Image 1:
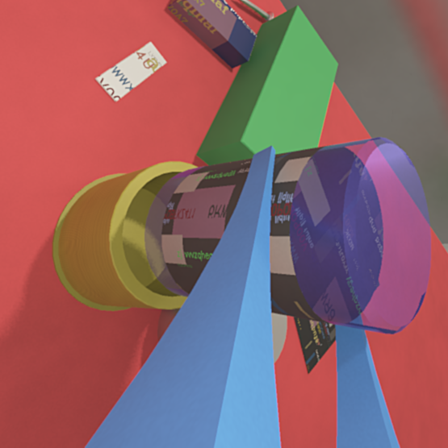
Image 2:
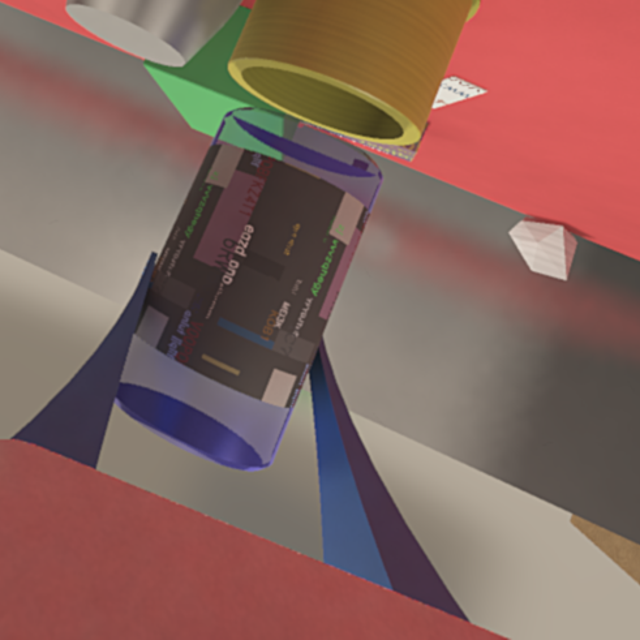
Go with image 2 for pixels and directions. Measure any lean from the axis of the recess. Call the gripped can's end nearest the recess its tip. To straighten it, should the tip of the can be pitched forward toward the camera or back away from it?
The tip should be pitched forward toward the camera.

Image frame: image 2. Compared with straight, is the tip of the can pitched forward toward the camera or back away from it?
The tip is pitched back away from the camera.
